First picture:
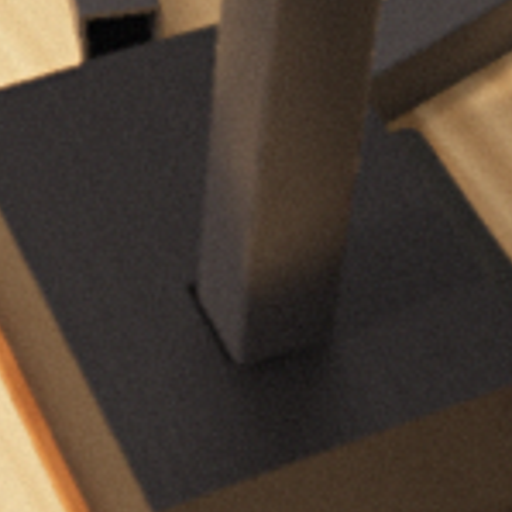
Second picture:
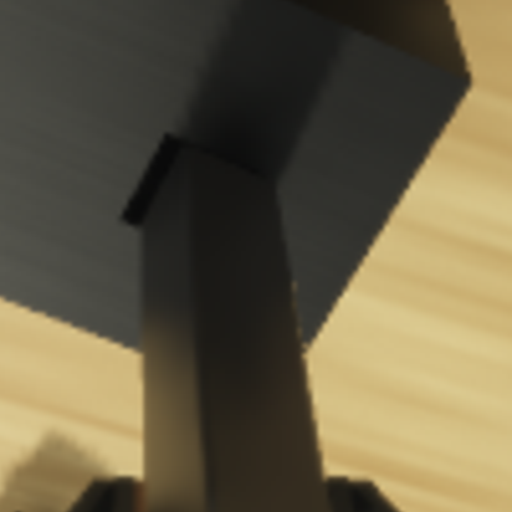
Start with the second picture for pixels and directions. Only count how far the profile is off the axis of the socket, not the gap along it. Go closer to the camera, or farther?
Closer.

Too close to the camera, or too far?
Too far.

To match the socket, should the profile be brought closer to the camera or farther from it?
Closer

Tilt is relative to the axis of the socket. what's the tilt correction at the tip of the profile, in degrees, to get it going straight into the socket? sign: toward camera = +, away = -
+5°

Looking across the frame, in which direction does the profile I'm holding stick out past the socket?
To the right.

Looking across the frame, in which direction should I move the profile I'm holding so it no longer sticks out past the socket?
To the left.

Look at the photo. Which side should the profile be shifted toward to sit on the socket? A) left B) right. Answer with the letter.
A
